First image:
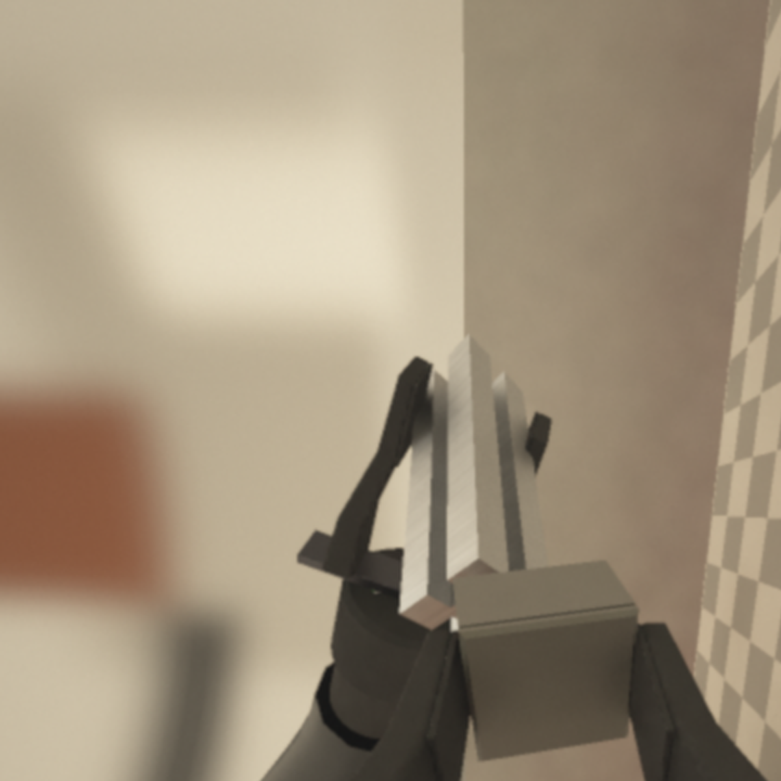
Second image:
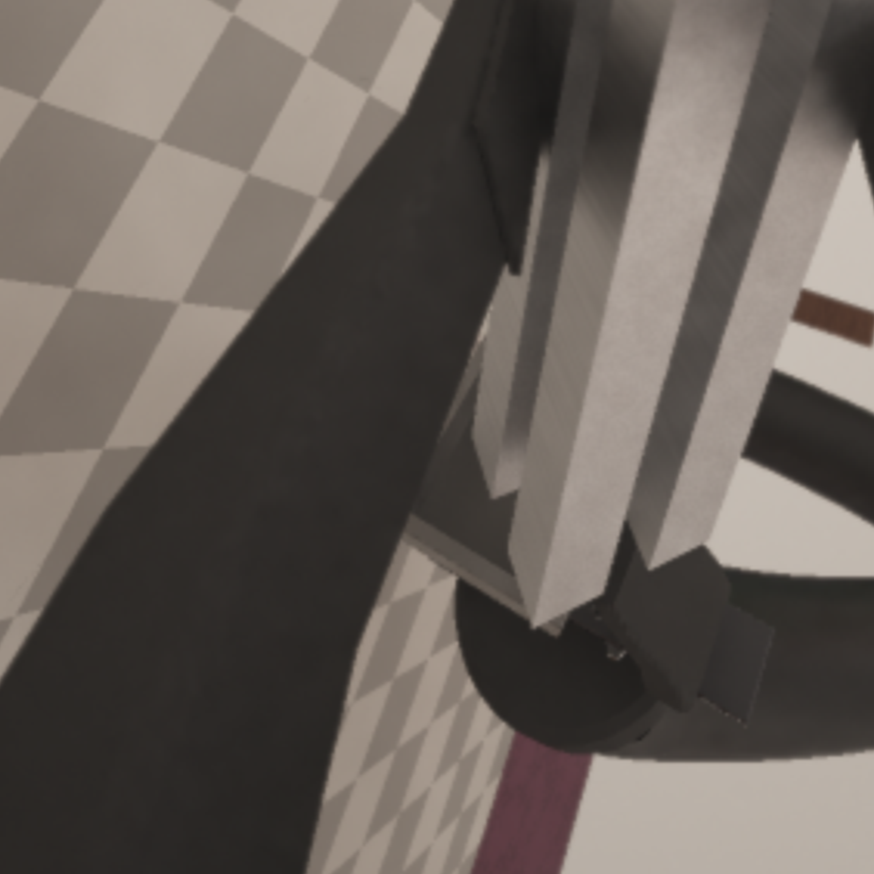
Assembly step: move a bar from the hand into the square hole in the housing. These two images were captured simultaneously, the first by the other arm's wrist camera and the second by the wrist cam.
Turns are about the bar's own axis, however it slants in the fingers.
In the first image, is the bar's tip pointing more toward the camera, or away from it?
Toward
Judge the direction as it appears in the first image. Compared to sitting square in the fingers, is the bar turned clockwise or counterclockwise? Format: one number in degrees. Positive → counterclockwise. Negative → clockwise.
-28.0
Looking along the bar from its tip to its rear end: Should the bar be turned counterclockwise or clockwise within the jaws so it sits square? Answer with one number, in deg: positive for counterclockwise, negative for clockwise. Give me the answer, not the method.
28.0
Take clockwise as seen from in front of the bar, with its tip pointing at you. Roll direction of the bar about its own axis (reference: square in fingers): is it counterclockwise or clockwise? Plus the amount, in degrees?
Clockwise, 28.0 deg
